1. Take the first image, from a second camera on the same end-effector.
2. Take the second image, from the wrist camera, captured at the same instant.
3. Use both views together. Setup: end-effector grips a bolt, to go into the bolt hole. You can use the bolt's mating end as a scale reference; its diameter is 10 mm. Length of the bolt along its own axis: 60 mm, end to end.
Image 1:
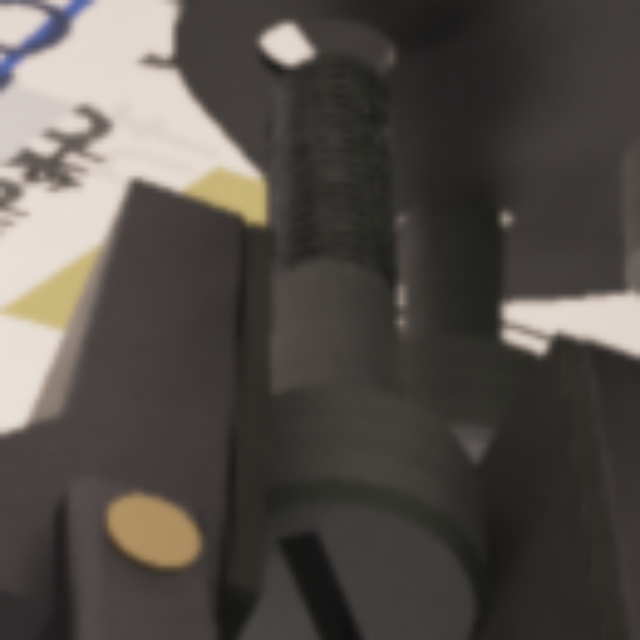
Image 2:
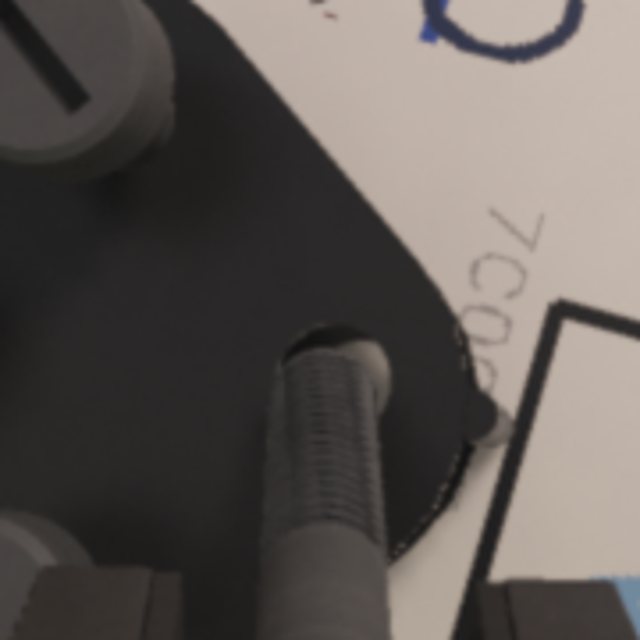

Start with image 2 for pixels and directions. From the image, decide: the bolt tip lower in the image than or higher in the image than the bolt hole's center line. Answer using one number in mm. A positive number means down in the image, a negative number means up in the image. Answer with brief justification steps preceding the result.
Leading end at (323, 394), bolt hole at (332, 381)
Gap along the axis ≈ 5.4 mm
Pushed straight in, it lands at (332, 397)
Its miss has a component of 16.1 px down in the image
Scale that way ≈ 10.43 px/mm
Offset = 16.1 / 10.43 = 1.5 mm
Final answer: 1.5
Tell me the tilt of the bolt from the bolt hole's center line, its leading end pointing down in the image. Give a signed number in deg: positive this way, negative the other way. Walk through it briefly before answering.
Leading end at (323, 394)
30 mm back along its center line: (323, 581)
If it were straight, that would be at (257, 372)
The difference has a component of 208.7 px down in the image
At about 13.6 px/mm, that's 208.7 / 13.6 = 15.3 mm
Its back end leans asin(15.3 / 30) = 31° that way, so its leading end points up in the image
Final answer: -31
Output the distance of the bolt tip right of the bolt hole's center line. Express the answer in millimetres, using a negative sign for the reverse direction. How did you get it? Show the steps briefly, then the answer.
Leading end at (323, 394), bolt hole at (332, 381)
Gap along the axis ≈ 5.4 mm
Pushed straight in, it lands at (332, 397)
Its miss has a component of 0.3 px right
Scale that way ≈ 10.28 px/mm
Offset = 0.3 / 10.28 = 0.0 mm
Final answer: 0.0
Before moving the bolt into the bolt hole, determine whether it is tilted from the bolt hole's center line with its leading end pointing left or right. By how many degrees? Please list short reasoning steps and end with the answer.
Leading end at (323, 394)
30 mm back along its center line: (323, 581)
If it were straight, that would be at (257, 372)
The difference has a component of 55.4 px right
At about 13.23 px/mm, that's 55.4 / 13.23 = 4.2 mm
Its back end leans asin(4.2 / 30) = 8° that way, so its leading end points left
Final answer: left, 8°
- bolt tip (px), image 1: (330, 104)
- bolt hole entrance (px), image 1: (326, 54)
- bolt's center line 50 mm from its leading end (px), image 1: (330, 503)
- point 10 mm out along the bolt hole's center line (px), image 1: (322, 163)
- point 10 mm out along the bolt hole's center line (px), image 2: (314, 374)
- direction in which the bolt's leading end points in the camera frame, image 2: [0.00, -0.38, 0.92]
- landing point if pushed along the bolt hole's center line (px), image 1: (332, 45)
